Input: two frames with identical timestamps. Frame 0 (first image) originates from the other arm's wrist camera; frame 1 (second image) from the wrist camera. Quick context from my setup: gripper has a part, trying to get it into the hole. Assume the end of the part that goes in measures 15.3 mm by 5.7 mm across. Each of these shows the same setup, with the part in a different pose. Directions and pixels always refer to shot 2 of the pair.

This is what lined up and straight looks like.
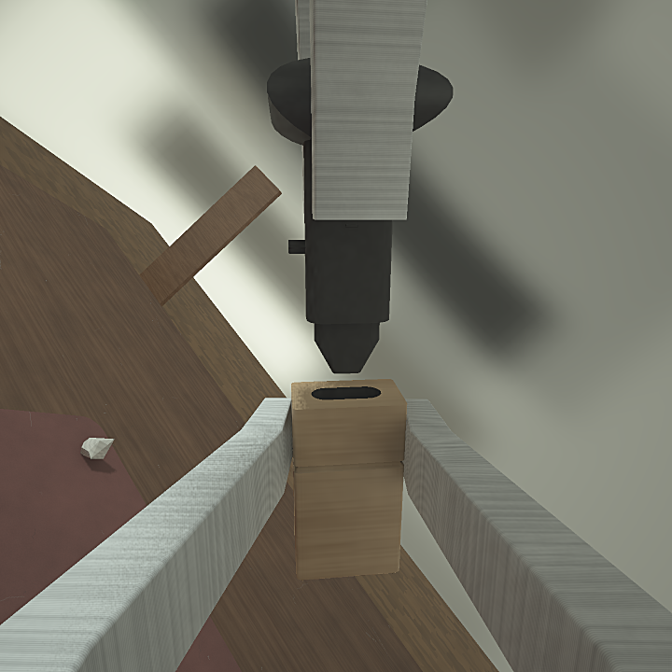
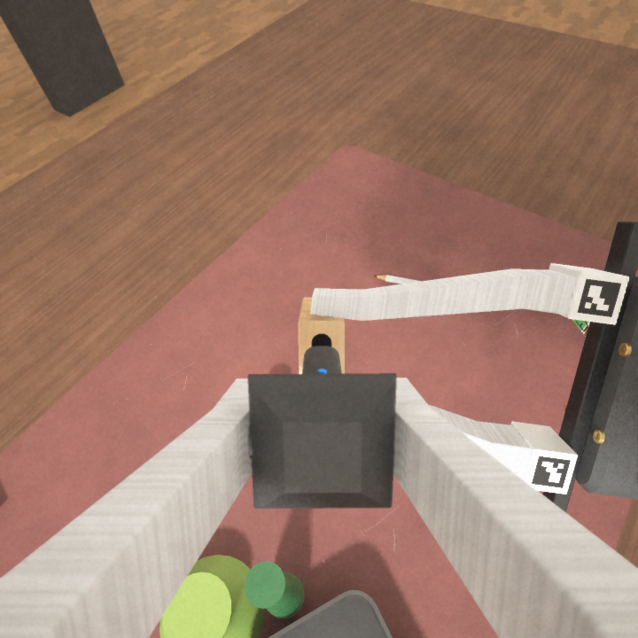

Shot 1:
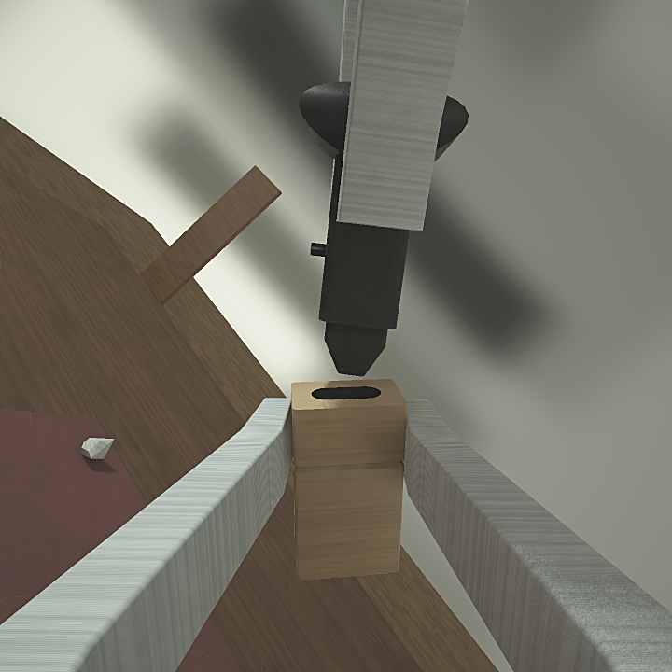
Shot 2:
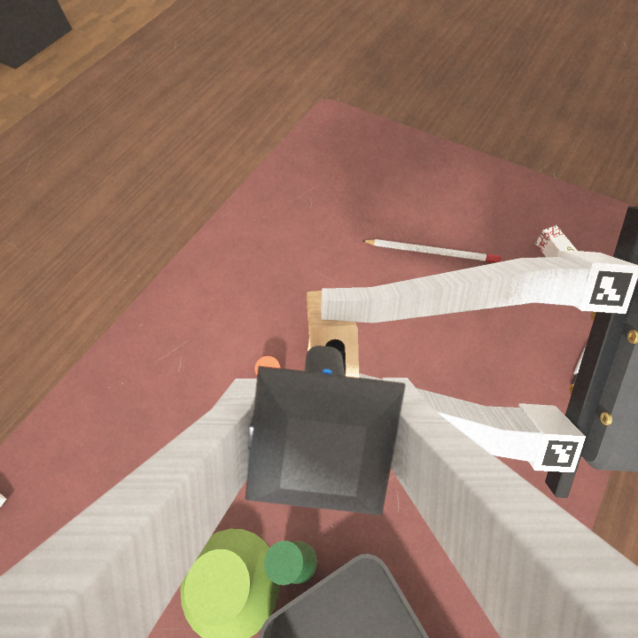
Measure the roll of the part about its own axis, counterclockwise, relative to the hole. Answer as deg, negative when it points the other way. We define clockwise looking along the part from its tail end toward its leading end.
-10
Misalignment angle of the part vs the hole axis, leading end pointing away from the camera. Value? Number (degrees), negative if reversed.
7
